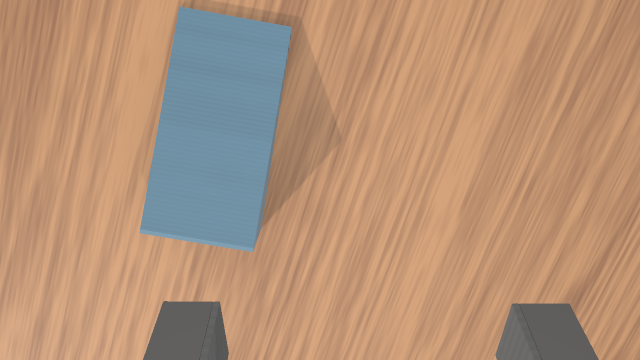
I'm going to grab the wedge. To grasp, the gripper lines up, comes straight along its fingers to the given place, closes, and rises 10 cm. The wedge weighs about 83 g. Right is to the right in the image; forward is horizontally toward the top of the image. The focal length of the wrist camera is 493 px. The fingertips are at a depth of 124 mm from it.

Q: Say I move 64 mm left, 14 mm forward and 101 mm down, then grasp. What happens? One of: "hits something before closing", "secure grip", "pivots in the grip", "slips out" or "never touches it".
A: never touches it

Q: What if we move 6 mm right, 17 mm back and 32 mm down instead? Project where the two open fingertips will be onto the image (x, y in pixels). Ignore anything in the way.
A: (264, 322) and (481, 324)
